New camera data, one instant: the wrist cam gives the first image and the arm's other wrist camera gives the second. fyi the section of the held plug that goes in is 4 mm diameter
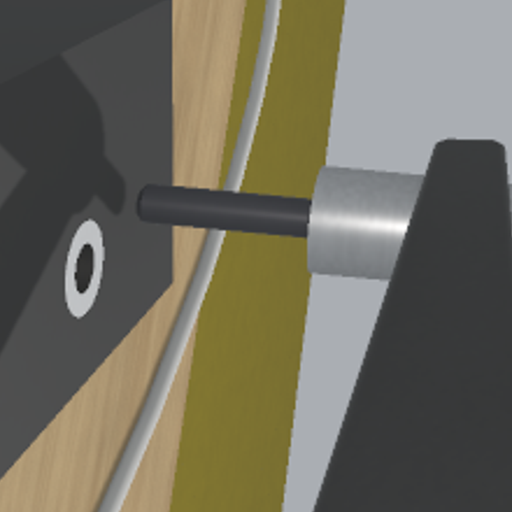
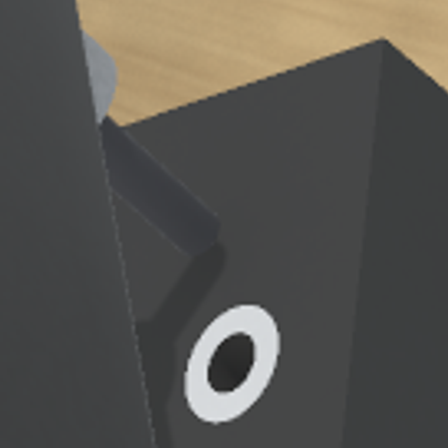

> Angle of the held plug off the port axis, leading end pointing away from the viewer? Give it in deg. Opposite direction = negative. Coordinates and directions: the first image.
-4
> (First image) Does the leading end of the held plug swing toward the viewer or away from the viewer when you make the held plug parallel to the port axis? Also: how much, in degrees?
4 degrees away
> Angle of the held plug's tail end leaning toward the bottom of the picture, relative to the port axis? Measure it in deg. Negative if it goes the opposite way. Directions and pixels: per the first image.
2
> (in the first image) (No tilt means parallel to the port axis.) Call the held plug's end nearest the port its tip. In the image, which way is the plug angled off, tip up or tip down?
Tip up
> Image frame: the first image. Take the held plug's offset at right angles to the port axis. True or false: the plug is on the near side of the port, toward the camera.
False
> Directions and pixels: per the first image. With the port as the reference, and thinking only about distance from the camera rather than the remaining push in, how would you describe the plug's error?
Further from the camera than the target
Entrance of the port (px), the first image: (84, 268)
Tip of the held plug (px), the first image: (140, 202)
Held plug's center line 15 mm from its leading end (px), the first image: (287, 216)
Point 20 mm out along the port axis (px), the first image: (293, 281)
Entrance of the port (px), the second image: (231, 363)
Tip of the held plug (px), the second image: (204, 238)
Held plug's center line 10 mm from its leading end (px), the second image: (126, 167)
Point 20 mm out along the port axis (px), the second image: (48, 233)
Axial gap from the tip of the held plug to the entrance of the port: 1.8 mm
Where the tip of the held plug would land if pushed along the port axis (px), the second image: (218, 248)
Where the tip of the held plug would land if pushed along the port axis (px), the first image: (123, 201)
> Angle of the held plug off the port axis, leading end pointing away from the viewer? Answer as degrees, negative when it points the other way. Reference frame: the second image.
1
